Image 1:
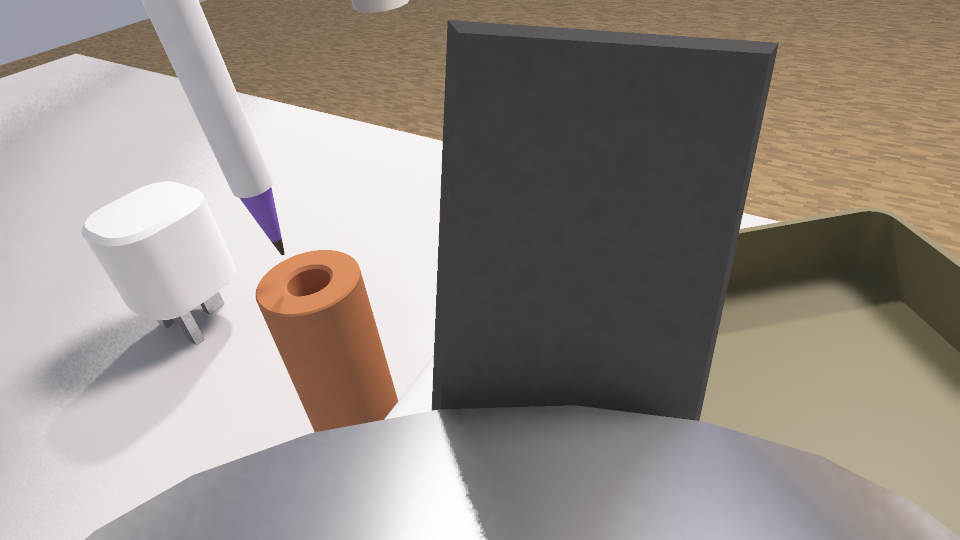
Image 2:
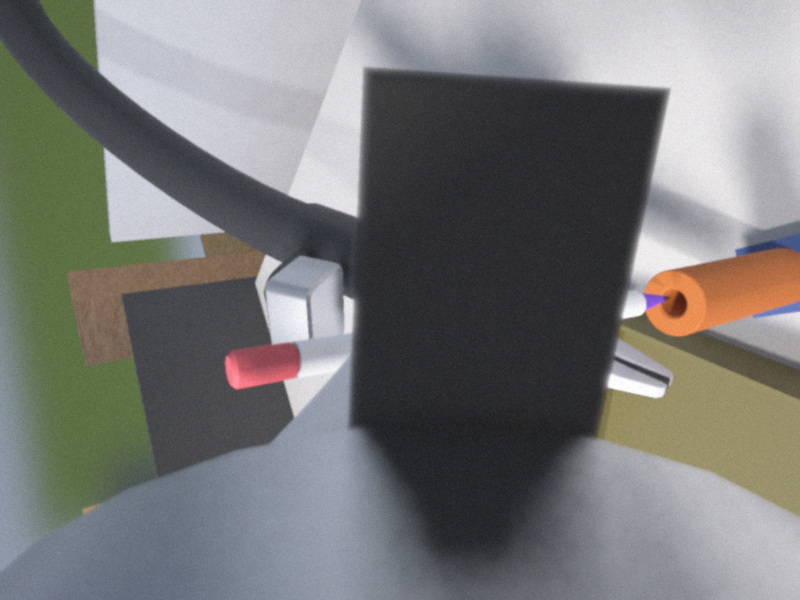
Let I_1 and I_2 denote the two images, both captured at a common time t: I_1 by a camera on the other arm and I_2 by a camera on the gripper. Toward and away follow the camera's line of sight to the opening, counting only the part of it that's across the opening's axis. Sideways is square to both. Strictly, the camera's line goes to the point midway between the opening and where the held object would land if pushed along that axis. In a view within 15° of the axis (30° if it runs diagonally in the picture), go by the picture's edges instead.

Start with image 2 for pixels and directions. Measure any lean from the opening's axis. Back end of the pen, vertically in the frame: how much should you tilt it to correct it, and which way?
2°, down
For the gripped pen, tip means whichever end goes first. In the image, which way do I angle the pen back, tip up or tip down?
Tip up
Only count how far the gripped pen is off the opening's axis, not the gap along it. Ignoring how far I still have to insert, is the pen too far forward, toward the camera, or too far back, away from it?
It's too far forward.
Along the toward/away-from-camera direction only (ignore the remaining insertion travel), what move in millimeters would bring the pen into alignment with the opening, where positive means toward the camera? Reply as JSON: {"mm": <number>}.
{"mm": -4}
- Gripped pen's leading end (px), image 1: (283, 254)
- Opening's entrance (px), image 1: (307, 279)
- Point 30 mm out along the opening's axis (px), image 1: (264, 160)
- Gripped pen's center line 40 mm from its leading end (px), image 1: (205, 80)
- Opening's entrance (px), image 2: (672, 303)
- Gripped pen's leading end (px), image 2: (669, 297)
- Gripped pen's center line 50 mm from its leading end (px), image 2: (563, 315)
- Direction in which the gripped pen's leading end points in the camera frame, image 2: [0.87, -0.11, 0.48]
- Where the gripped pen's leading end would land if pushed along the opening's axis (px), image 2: (680, 294)
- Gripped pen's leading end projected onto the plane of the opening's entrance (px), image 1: (291, 276)
